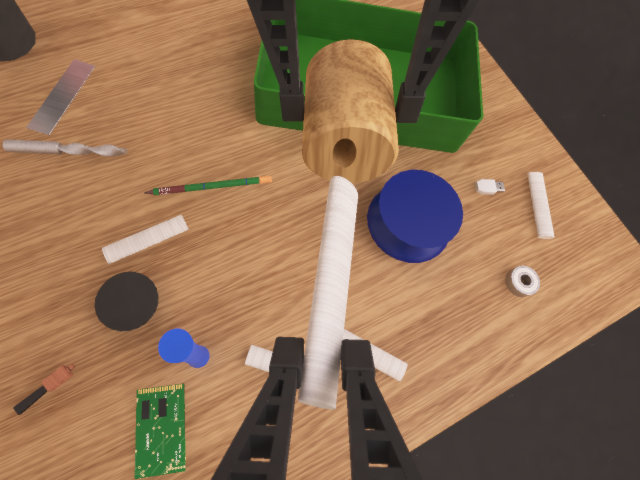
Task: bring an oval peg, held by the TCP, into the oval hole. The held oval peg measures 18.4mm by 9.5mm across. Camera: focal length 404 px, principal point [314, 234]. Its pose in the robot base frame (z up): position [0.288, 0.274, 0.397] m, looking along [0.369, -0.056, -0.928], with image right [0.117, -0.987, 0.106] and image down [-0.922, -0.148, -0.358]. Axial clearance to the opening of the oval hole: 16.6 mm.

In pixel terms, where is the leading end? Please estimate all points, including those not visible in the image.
[344, 189]
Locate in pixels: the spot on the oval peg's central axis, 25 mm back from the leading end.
[337, 244]
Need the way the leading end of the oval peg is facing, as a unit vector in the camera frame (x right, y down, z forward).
[0.14, -0.87, 0.47]
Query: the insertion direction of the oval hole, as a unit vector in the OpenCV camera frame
[0.03, -0.88, 0.47]
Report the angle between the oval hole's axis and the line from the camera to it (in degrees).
50.4
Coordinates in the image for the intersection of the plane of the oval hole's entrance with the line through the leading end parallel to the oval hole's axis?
[343, 156]
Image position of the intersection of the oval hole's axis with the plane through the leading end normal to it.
[344, 186]
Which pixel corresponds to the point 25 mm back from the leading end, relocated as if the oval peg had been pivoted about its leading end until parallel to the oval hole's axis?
[344, 245]
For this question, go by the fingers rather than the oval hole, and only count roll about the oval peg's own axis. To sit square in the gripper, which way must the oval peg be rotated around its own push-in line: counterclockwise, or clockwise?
It must be rotated clockwise, by 26.4 degrees.
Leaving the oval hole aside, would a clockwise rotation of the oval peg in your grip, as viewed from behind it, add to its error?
No
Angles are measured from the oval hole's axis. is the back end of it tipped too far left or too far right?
left
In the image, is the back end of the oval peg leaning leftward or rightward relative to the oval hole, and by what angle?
Leftward, 6.4°
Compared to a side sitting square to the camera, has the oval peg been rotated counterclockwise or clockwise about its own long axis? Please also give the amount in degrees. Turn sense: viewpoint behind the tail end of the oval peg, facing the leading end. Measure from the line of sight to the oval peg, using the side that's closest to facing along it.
27.4° counterclockwise
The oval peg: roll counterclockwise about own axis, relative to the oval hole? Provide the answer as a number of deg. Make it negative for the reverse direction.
26.4
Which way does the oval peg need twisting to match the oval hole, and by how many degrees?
Clockwise, 26.4°
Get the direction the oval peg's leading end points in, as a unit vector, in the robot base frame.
[0.99, -0.03, -0.11]
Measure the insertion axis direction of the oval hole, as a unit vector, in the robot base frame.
[0.99, 0.08, -0.12]
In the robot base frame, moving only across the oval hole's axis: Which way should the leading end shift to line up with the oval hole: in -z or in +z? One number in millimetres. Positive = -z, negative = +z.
-1.9
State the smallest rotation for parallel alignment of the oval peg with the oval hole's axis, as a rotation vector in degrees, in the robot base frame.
[1, 1, 6]
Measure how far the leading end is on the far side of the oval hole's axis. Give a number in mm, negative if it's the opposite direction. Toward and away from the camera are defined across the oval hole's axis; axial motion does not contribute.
1.9
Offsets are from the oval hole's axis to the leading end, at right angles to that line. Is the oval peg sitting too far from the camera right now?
Yes
